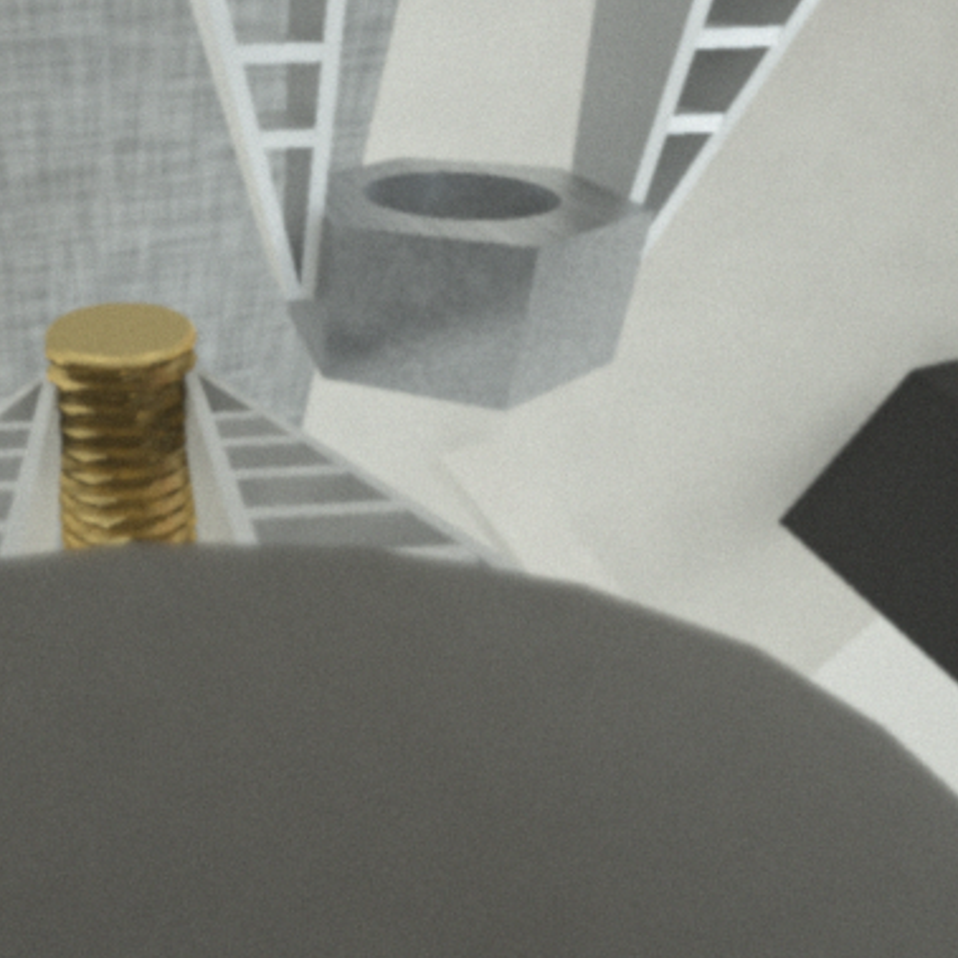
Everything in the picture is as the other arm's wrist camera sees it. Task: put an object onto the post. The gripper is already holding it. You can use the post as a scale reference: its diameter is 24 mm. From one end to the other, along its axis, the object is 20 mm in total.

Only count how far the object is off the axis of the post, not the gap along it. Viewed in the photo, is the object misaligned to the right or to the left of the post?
Right

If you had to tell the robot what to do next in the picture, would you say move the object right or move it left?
I'd say move it left.
